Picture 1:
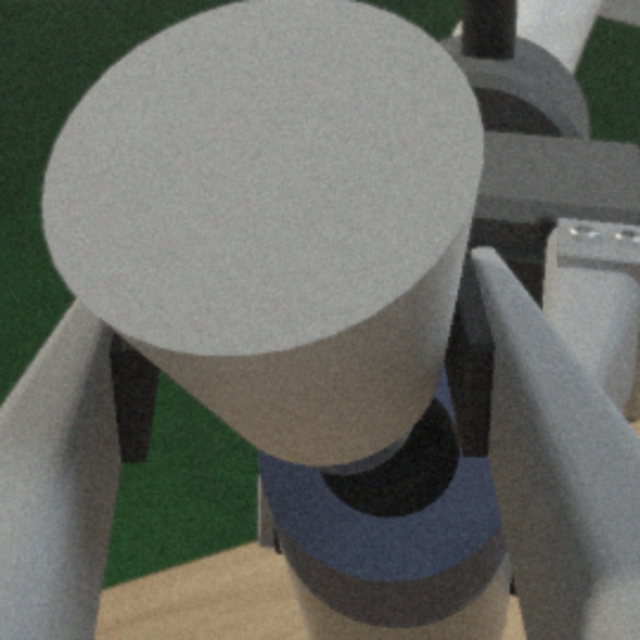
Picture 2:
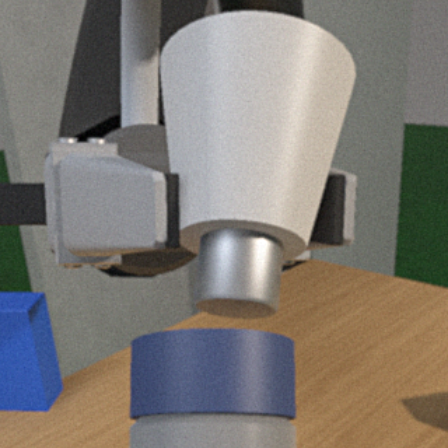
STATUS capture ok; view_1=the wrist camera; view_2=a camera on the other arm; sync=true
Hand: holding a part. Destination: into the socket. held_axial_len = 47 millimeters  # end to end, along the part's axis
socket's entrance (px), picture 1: (387, 445)
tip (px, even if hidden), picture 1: (347, 409)
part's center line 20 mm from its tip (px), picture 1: (314, 316)
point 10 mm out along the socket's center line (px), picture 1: (382, 405)
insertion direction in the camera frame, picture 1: [0.12, 0.68, 0.72]
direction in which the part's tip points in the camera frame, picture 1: [0.21, 0.68, 0.70]
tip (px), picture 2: (235, 309)
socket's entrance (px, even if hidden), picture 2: (212, 344)
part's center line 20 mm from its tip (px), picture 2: (245, 206)
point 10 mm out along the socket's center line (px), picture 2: (212, 292)
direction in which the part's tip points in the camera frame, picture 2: [-0.09, 0.99, -0.14]
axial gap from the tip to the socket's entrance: 7 mm
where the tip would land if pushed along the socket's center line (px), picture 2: (236, 344)
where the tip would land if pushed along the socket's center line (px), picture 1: (351, 435)
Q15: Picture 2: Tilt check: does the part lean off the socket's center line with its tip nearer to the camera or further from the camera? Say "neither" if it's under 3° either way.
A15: neither
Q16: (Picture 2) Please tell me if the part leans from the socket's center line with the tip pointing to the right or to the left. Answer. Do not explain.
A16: left
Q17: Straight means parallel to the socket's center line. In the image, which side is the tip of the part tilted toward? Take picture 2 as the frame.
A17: Left
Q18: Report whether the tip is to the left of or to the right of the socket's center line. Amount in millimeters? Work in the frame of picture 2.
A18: 4 mm right
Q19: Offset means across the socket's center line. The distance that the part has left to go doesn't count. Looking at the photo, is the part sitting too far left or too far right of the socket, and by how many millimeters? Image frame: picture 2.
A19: Too far right, 4 mm
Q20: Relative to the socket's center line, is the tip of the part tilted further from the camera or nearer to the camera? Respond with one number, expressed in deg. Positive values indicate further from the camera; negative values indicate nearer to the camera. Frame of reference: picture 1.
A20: -1
